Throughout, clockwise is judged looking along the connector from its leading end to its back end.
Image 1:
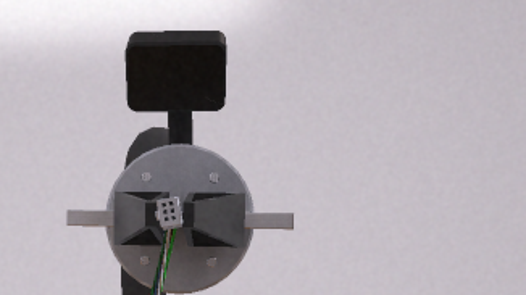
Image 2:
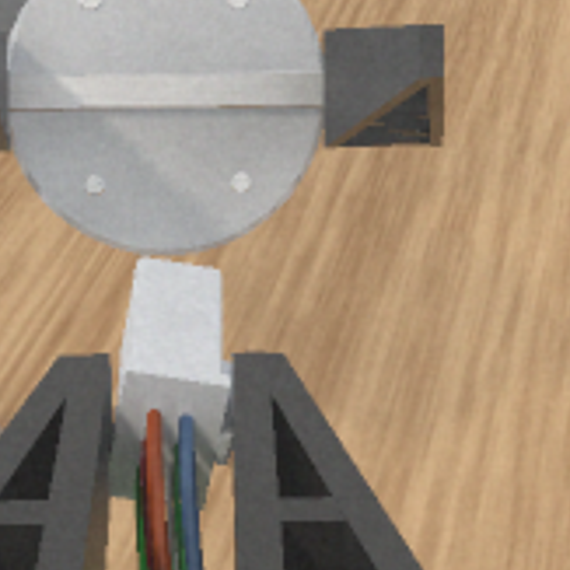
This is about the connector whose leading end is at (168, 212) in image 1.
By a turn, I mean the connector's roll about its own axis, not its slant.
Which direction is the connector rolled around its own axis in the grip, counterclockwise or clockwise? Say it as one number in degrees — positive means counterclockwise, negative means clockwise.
11.1

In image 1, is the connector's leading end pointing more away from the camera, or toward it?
toward

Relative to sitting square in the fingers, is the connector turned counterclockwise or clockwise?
counterclockwise
